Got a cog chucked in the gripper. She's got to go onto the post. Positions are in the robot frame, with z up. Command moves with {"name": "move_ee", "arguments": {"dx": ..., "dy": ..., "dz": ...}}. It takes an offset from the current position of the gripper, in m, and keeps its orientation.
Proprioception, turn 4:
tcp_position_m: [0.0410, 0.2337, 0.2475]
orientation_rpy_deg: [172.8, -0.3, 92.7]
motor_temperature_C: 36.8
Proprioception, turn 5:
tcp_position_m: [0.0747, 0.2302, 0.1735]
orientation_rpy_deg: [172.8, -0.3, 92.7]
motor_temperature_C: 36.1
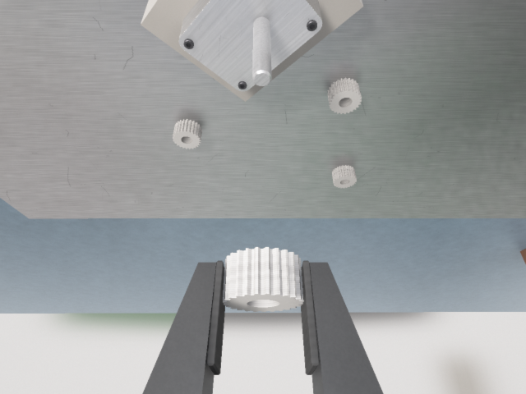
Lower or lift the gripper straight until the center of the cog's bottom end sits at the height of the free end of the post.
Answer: {"name": "move_ee", "arguments": {"dx": 0.0000, "dy": 0.0000, "dz": -0.0832}}
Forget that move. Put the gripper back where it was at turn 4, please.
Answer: {"name": "move_ee", "arguments": {"dx": -0.0337, "dy": 0.0035, "dz": 0.0740}}
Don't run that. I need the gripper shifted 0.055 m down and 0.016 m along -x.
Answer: {"name": "move_ee", "arguments": {"dx": -0.0160, "dy": 0.0000, "dz": -0.0550}}
